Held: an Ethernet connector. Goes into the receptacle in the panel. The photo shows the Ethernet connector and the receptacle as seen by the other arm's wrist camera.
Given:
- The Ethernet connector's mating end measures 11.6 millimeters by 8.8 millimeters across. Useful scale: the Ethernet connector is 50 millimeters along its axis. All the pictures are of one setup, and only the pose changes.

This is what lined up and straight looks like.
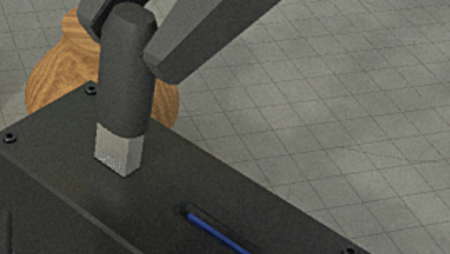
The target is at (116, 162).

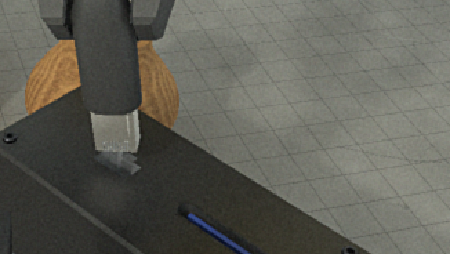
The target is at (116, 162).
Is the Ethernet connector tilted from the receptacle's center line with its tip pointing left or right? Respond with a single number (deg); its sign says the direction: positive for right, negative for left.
+10

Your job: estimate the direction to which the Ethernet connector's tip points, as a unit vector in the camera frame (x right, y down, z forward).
[0.13, 0.77, 0.63]

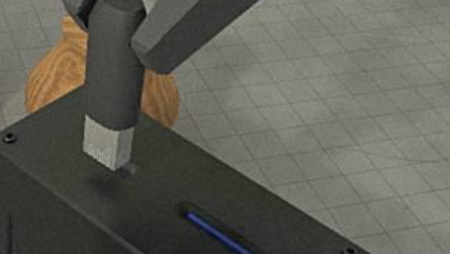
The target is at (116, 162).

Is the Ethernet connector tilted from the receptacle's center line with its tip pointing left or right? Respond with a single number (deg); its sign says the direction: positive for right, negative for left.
0

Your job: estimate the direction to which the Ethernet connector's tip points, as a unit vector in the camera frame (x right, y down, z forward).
[-0.05, 0.76, 0.65]

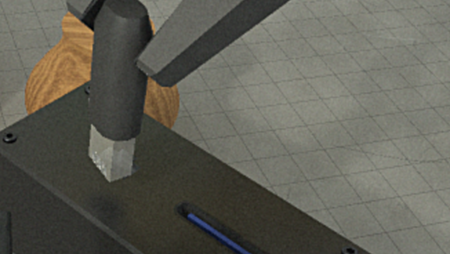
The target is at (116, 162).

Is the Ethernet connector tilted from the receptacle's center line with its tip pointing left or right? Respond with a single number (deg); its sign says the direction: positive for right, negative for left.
0

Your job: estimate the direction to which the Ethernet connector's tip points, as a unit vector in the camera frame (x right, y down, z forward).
[-0.05, 0.76, 0.65]

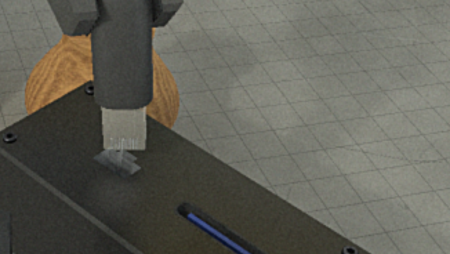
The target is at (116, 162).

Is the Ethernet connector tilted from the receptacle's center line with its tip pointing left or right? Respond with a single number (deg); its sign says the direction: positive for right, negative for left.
+7

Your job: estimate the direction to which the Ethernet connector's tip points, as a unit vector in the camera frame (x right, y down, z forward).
[0.06, 0.82, 0.58]

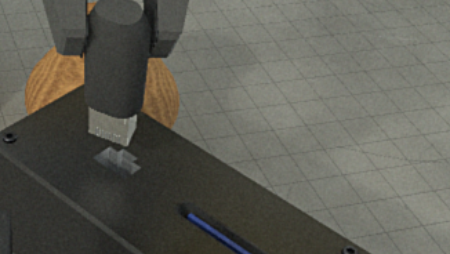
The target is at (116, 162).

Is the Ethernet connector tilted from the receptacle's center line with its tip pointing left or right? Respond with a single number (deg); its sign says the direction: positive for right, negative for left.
+1

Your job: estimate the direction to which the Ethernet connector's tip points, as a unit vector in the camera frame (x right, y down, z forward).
[0.00, 0.56, 0.83]

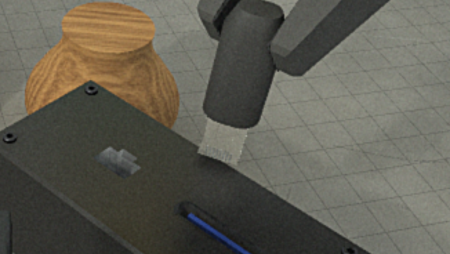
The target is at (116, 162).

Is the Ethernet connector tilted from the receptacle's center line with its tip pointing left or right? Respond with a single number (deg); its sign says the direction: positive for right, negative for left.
-2

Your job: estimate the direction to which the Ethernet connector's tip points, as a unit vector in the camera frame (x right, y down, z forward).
[-0.09, 0.73, 0.67]

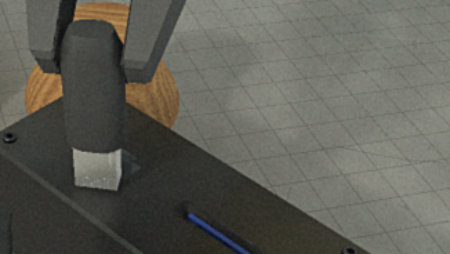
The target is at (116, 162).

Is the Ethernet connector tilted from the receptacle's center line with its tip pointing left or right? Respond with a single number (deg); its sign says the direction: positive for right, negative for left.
+6

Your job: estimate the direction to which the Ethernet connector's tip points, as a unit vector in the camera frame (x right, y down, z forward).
[0.05, 0.76, 0.65]
